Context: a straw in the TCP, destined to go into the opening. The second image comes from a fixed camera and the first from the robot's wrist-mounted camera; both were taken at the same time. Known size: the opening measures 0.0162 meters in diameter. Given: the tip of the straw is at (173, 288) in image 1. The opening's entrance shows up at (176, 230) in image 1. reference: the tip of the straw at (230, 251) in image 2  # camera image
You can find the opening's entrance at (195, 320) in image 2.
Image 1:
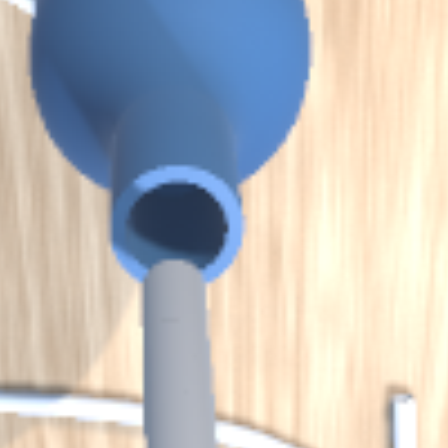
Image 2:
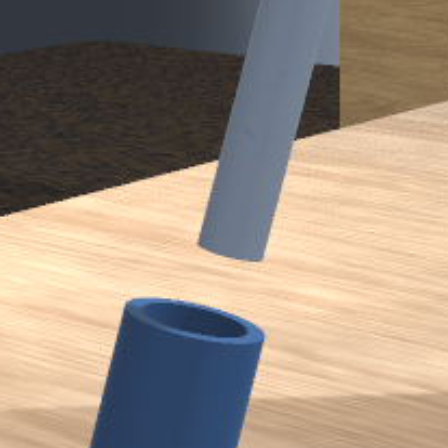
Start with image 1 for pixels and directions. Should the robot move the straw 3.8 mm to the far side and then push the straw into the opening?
No. That move goes the wrong way. Shift the straw 3.8 mm to the near side. Then slide it straight in.
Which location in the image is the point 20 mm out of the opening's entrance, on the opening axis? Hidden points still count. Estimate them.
(178, 291)
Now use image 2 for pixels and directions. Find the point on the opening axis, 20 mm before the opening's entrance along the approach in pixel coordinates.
(227, 189)
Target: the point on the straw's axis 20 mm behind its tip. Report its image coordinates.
(264, 119)
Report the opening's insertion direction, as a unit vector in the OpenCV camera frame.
[-0.24, 0.97, 0.02]
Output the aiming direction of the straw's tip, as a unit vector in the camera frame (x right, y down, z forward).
[-0.25, 0.97, 0.02]
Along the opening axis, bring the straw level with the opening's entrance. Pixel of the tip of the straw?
(210, 328)
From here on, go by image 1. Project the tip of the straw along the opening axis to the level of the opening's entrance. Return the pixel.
(172, 253)
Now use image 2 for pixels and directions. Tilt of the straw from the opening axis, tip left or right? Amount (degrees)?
left, 1 deg
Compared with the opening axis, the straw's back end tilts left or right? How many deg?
right, 1 deg
